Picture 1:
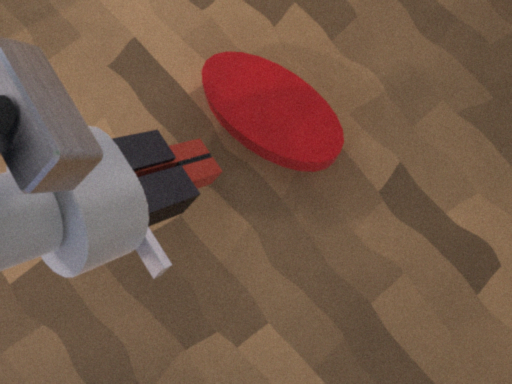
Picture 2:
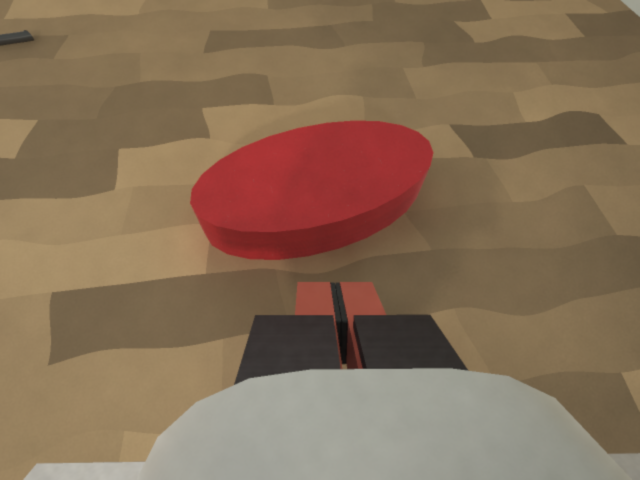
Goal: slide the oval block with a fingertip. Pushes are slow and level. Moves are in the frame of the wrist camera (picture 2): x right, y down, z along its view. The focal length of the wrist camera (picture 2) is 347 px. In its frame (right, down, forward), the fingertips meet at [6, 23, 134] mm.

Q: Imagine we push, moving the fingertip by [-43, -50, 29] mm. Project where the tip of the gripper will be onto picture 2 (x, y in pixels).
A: [240, 182]

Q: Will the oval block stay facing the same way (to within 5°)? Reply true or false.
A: false
